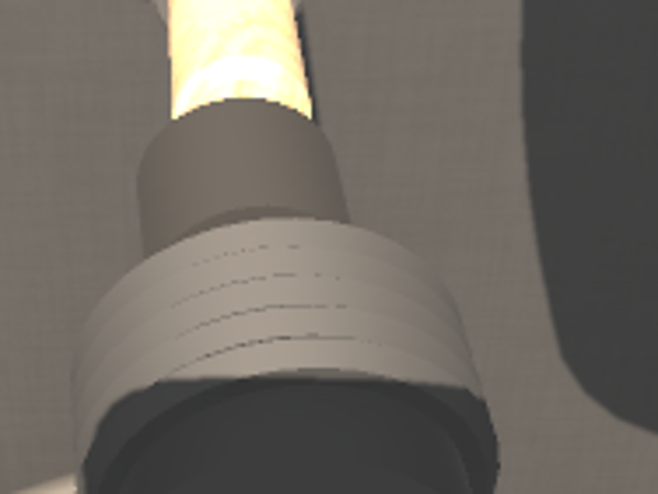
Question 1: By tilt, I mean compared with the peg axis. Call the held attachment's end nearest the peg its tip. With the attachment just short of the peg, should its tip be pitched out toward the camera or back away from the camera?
Back away from the camera

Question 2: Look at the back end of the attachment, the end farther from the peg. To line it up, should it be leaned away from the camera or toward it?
Toward it

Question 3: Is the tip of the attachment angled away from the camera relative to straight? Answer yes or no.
no

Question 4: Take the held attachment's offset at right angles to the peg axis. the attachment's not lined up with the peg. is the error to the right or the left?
to the left

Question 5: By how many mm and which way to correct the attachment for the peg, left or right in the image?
1.0 mm right

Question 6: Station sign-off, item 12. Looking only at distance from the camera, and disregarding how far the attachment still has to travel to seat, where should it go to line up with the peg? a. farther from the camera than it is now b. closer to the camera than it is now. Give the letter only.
a

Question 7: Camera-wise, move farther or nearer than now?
Farther

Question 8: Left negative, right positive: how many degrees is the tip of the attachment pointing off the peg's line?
-2°

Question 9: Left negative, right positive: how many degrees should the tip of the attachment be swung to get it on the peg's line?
2°

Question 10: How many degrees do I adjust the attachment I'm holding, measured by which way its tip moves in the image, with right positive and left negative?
2°
